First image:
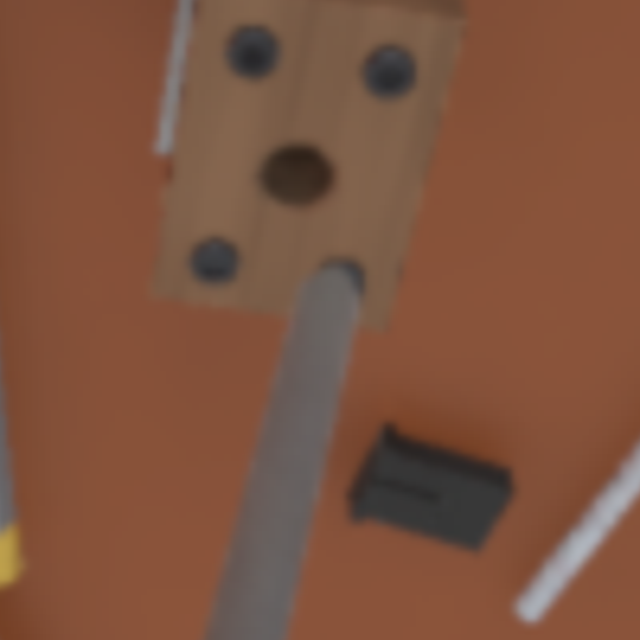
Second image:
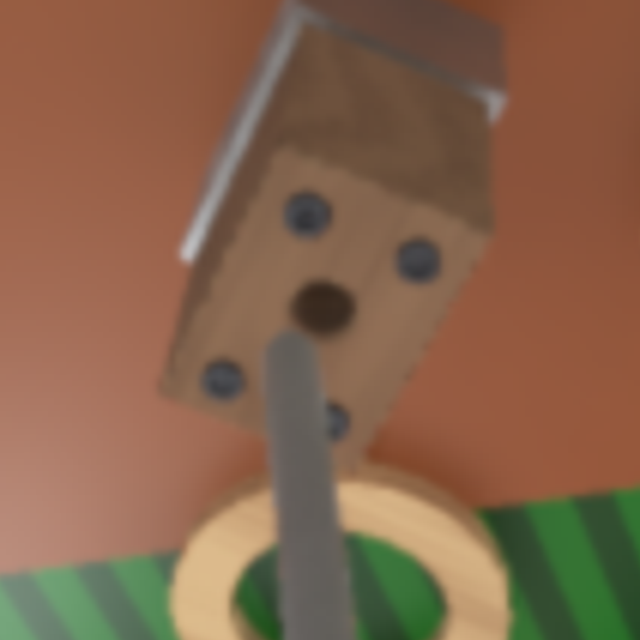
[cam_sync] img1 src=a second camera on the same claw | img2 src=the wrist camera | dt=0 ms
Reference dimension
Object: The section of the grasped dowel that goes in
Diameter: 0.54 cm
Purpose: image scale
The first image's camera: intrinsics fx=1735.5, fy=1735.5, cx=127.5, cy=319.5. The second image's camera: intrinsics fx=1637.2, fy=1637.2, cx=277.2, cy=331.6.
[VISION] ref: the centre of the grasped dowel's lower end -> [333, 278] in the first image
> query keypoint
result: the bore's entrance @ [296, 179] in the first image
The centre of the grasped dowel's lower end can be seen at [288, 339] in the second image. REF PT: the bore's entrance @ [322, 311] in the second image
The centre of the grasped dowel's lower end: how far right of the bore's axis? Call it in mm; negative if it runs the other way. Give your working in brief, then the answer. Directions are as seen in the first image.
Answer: Leading end at [333, 278], bore at [296, 179]
Gap along the axis ≈ 11.4 mm
Pushed straight in, it lands at [332, 210]
Its miss has a component of 36.4 px right
Scale that way ≈ 11.1 px/mm
Offset = 36.4 / 11.1 = 3.3 mm
=> +3.3
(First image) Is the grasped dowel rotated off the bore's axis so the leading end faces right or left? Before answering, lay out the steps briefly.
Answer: Leading end at [333, 278]
30 mm back along its center line: [276, 511]
If it were straight, that would be at [336, 507]
The difference has a component of 60.7 px left
At about 13.99 px/mm, that's 60.7 / 13.99 = 4.3 mm
Its rear end leans asin(4.3 / 30) = 8° that way, so its leading end points right
=> right
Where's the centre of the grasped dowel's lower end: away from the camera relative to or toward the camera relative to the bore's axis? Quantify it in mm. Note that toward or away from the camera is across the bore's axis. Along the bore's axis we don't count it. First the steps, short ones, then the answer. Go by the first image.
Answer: The first image: leading end at [333, 278], bore at [296, 179]
The second image: leading end at [288, 339], bore at [322, 311]
Let g be the gap along the axis, d the offset away from the first image's camera, and s the offset to the right in the first image
s ≈ 3.3 mm
In the first image it looks 8.4 mm out along the axis: 0.5 g + 0.87 d - 0.02 s = 8.4
In the second image it looks 3.0 mm out along the axis: 0.54 g - 0.84 d - 0.11 s = 3.0
Solving: g = 11.3 mm, d = 3.2 mm
=> away, 3.2 mm
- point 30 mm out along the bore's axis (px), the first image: [292, 376]
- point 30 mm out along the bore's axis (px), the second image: [298, 498]
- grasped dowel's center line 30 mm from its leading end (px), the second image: [311, 551]
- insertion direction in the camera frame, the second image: [0.09, -0.54, 0.84]
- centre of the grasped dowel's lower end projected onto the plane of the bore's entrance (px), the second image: [298, 277]
